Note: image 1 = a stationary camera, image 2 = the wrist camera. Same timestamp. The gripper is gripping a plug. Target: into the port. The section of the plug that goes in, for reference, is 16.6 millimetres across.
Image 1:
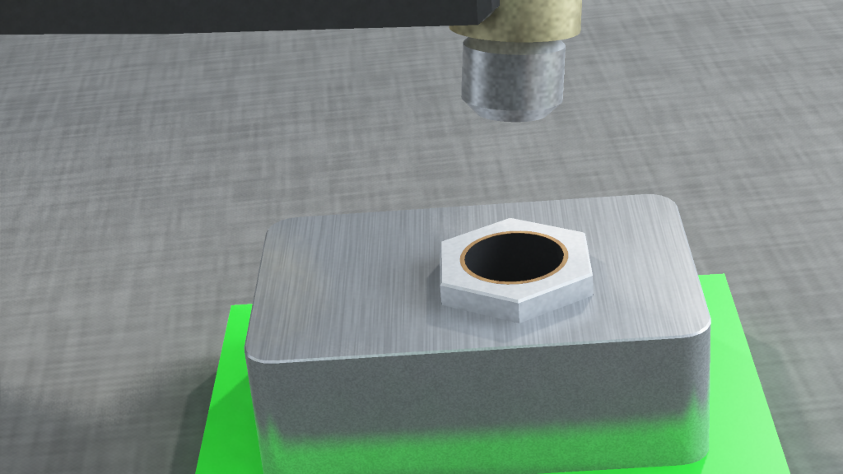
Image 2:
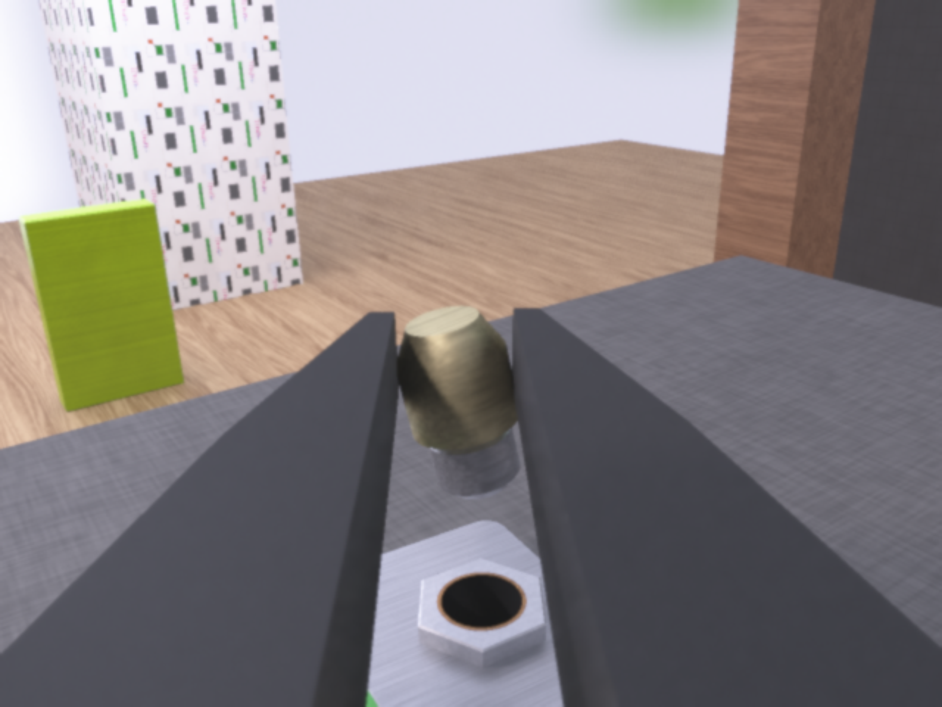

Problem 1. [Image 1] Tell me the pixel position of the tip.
[511, 113]
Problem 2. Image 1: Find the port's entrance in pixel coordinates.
[514, 256]
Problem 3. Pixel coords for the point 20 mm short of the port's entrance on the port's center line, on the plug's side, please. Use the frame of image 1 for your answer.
[508, 152]
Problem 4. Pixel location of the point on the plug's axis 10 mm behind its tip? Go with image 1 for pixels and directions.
[513, 53]
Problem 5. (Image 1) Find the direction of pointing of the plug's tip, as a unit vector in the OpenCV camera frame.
[-0.02, 0.95, 0.32]
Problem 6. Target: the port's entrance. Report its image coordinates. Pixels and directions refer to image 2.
[481, 600]
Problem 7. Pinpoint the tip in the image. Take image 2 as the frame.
[481, 482]
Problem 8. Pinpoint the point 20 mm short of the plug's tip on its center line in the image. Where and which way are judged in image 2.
[459, 393]
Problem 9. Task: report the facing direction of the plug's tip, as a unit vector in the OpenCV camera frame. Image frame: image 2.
[0.21, 0.90, 0.38]
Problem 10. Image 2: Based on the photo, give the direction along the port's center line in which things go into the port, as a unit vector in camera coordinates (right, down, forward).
[0.02, 0.92, 0.38]
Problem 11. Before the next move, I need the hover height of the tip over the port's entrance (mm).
27.6
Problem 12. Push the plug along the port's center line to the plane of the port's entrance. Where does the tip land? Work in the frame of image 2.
[483, 596]
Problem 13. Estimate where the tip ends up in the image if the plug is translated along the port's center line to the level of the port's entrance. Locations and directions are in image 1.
[519, 259]
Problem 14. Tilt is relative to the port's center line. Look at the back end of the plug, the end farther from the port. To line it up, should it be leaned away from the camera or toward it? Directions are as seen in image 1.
Toward it
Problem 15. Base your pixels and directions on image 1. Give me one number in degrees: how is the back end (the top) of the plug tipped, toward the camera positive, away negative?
-10°
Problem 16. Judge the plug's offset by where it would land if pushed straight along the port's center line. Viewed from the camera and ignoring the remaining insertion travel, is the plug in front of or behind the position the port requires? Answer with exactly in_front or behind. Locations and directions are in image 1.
in_front
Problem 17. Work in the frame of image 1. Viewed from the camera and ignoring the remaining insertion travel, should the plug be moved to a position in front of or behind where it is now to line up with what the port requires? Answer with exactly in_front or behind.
behind
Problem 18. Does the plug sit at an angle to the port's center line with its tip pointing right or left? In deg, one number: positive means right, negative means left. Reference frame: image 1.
-5
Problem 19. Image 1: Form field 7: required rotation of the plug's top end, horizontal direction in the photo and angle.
Left, 5°
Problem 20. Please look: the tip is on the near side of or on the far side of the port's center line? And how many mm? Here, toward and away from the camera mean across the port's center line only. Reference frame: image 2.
1.2 mm to the far side
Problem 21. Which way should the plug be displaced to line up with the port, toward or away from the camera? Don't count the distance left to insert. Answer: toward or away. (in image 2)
toward
